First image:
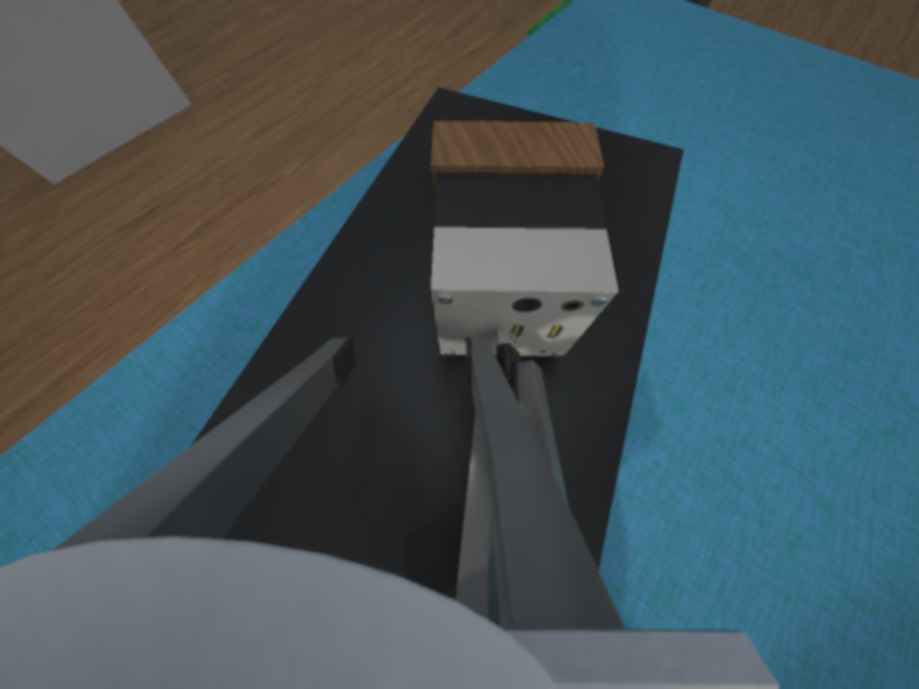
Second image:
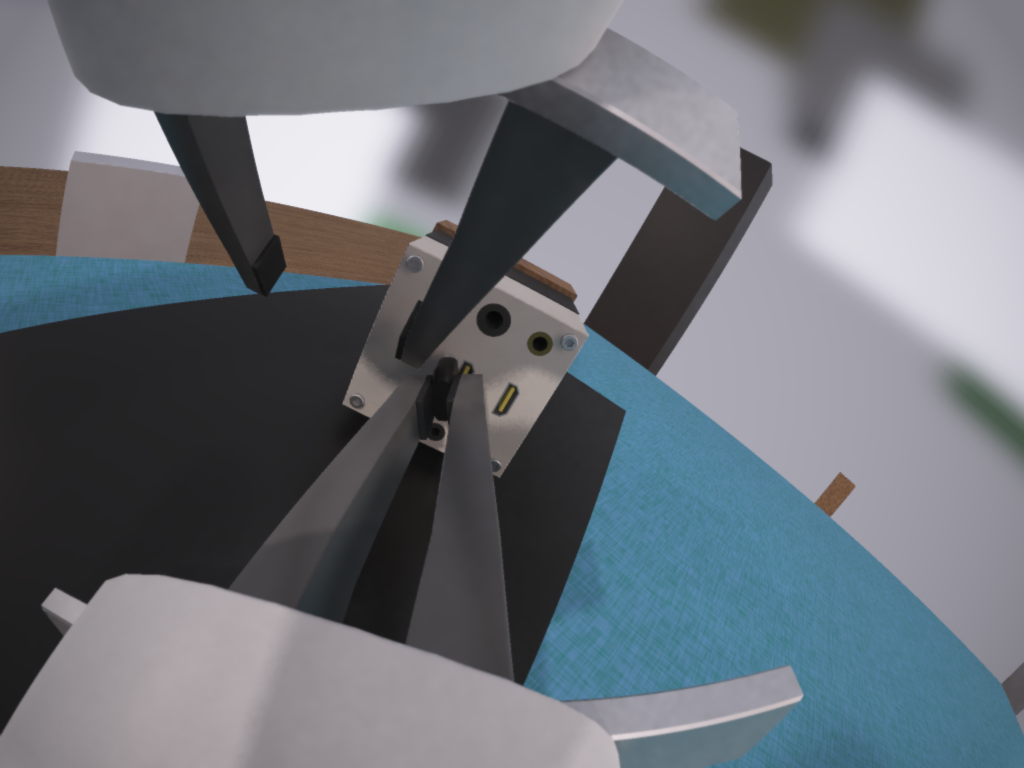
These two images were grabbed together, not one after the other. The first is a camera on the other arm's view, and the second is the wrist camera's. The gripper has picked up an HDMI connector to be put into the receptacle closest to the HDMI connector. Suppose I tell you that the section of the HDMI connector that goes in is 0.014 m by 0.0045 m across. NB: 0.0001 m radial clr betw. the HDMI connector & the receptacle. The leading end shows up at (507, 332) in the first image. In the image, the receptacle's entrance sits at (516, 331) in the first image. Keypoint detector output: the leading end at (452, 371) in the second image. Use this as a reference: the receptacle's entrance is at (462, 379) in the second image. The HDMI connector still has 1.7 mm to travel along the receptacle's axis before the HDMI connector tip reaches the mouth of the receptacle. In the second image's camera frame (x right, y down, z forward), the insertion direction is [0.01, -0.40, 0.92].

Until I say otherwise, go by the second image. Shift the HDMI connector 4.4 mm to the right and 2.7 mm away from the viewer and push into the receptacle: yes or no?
No. Roll the HDMI connector 29 degrees clockwise, as seen from its tail end. Then make that move, and slide it straight in.
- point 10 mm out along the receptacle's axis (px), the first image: (517, 349)
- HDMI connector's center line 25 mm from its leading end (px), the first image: (510, 381)
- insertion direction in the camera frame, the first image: [0.02, -0.92, 0.38]
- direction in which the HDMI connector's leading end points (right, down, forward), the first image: [0.02, -0.92, 0.39]
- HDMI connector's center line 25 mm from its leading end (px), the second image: (442, 399)
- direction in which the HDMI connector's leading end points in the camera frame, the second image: [0.01, -0.39, 0.92]
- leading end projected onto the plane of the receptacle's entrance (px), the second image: (453, 369)
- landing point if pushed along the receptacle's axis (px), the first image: (507, 329)
